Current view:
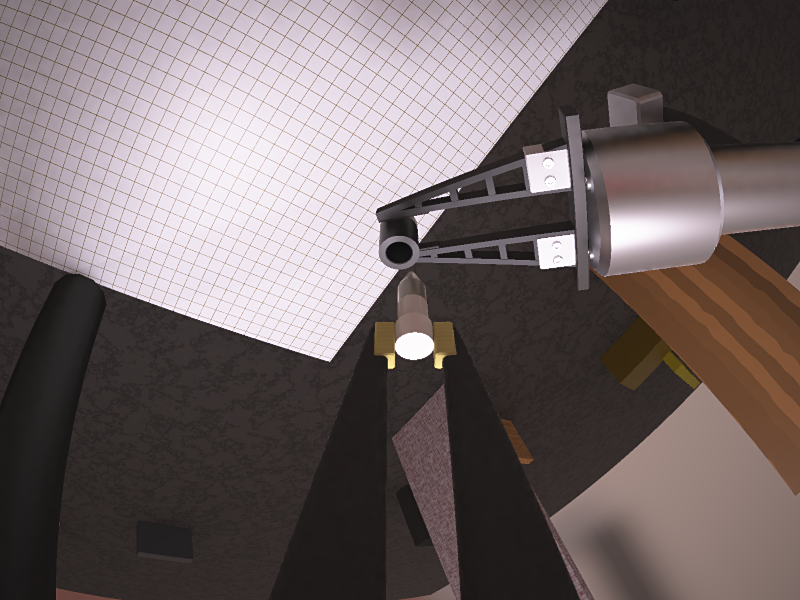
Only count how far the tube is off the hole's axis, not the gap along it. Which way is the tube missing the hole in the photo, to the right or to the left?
It's missing it to the right.
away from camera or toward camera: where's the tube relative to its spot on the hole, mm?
toward camera, 2.5 mm
